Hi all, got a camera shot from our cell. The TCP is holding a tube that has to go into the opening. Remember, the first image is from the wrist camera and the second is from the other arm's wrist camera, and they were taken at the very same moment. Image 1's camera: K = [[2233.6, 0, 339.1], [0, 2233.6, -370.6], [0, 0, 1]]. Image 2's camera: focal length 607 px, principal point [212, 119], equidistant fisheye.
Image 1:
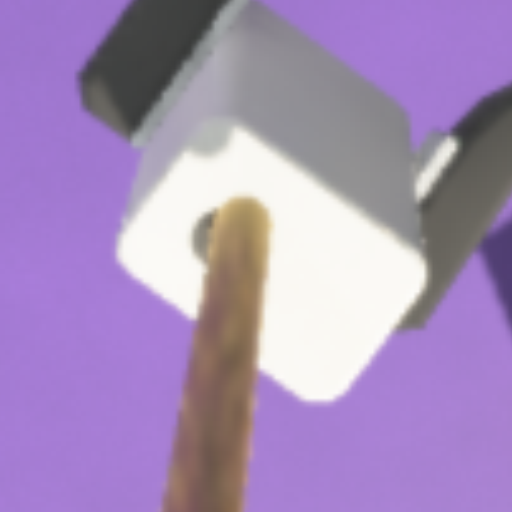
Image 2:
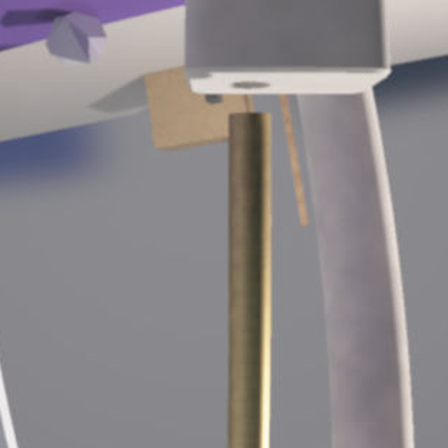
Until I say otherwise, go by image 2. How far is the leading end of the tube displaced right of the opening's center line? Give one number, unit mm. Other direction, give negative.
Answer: 0.1

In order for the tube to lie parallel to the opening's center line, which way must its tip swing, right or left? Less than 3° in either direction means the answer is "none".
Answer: none

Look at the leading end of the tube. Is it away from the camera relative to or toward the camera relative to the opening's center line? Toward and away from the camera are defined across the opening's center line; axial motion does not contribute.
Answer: Toward

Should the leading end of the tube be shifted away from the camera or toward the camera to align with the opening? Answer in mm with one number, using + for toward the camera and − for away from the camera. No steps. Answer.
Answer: -3.1

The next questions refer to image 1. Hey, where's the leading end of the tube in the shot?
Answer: [243, 224]

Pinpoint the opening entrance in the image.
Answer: [222, 239]

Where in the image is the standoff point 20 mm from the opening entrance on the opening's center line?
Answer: [207, 334]

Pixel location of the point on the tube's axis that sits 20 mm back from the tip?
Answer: [229, 319]

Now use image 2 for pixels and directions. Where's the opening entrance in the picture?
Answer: [248, 85]

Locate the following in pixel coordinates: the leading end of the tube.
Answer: [249, 114]

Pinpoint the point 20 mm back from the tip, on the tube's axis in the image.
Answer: [249, 300]

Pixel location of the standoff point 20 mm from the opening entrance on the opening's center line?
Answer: [248, 262]

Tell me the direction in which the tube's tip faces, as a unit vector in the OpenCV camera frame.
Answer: [0.00, -0.99, 0.11]

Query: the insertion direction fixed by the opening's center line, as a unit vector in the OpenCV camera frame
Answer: [0.00, -0.99, 0.11]

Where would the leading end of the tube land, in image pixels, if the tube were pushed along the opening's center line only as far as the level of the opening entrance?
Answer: [249, 80]

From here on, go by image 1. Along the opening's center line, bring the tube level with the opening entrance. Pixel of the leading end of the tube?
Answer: [245, 208]

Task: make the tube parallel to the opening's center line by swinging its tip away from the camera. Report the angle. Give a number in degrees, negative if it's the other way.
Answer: 0
